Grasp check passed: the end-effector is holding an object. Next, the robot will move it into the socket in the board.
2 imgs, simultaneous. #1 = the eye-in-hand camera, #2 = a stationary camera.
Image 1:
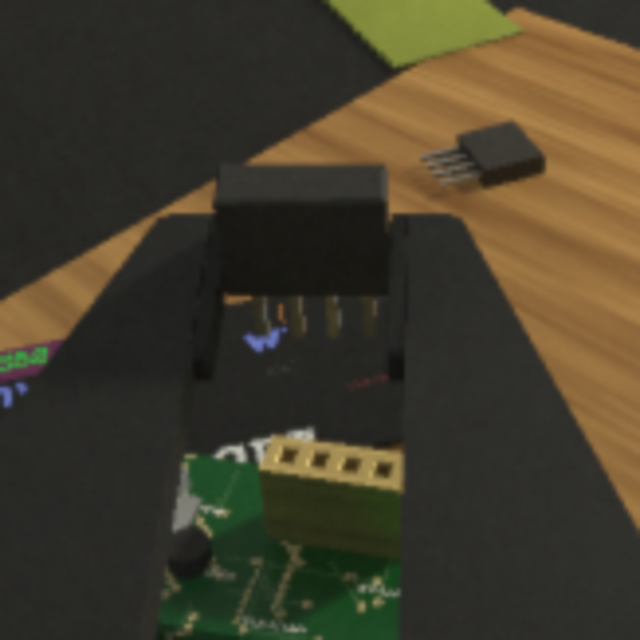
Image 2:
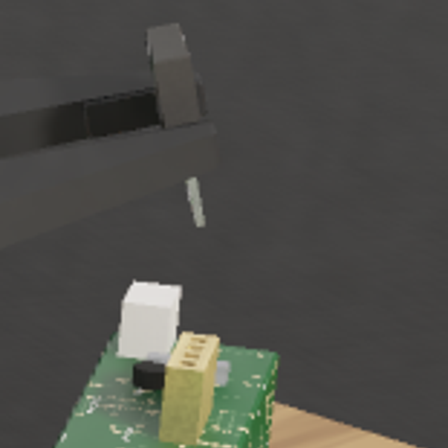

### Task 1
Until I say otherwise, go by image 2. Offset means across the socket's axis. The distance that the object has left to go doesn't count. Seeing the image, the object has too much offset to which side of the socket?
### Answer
The left

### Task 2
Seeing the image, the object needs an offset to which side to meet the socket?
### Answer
The right

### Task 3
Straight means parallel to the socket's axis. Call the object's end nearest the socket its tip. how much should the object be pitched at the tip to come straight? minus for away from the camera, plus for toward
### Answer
+4°

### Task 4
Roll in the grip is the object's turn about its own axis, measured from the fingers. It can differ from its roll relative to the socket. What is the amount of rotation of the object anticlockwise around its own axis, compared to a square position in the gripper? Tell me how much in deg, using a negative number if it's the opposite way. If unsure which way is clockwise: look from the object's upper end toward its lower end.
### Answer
+1

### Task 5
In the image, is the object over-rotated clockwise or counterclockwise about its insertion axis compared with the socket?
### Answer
counterclockwise

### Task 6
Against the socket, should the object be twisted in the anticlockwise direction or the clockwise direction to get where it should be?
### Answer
clockwise

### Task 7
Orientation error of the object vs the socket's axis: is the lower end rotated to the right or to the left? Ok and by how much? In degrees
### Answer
right, 15 degrees
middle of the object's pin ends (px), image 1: [316, 333]
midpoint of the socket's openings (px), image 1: [334, 461]
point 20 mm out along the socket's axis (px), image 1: [320, 309]
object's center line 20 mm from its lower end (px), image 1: [303, 201]
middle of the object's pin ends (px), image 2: [196, 211]
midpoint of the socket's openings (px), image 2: [193, 351]
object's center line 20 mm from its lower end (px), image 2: [169, 62]
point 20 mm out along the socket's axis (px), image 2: [209, 200]
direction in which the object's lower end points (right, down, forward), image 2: [0.23, 0.90, 0.37]
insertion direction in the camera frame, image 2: [-0.04, 0.93, 0.37]
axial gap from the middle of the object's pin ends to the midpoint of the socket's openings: 18 mm
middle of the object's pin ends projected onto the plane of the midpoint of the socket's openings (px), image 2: [181, 350]
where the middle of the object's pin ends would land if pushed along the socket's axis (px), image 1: [330, 473]
